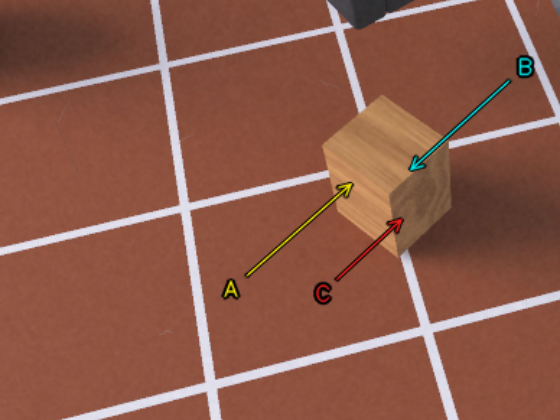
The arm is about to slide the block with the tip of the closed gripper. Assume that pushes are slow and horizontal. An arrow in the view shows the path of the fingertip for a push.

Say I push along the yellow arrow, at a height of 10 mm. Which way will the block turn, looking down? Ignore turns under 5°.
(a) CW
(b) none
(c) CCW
a
